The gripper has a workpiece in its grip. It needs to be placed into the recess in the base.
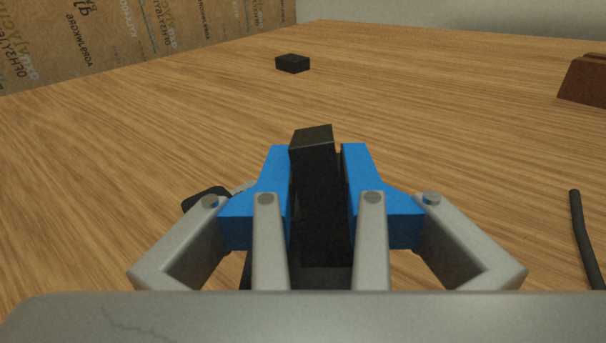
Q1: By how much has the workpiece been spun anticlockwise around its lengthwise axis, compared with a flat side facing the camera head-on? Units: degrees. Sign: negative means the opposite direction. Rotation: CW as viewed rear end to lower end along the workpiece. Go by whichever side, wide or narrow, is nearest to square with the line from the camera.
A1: -4
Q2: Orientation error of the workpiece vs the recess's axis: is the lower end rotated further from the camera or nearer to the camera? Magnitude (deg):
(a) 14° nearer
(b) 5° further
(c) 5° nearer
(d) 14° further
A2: a
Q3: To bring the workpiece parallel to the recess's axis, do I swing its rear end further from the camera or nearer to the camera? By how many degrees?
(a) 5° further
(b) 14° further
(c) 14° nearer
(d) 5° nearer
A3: c
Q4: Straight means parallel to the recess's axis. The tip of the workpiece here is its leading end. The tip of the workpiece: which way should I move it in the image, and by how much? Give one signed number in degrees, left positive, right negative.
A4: 9°
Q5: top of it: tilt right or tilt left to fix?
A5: right
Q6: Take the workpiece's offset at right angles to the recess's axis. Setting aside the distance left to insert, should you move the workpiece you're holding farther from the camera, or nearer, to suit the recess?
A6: Farther
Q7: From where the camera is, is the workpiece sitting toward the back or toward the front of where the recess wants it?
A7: front
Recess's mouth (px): (327, 233)
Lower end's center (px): (328, 226)
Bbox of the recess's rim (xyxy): [300, 205, 359, 267]
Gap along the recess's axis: 6 mm
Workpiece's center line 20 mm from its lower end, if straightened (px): (328, 184)
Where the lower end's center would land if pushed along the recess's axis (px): (328, 236)
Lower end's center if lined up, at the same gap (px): (327, 222)
